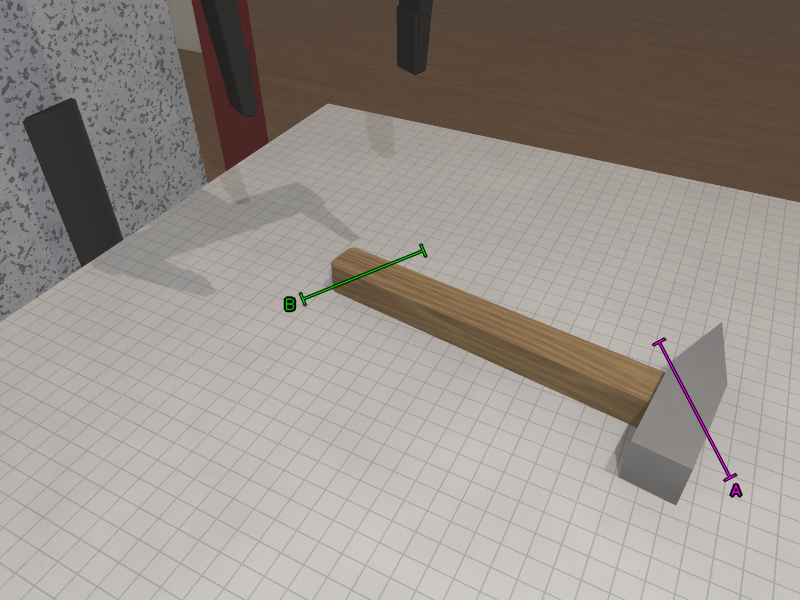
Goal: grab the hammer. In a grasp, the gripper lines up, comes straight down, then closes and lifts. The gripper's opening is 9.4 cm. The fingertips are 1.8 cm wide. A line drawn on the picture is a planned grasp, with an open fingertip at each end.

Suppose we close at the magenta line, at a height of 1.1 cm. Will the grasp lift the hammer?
Yes
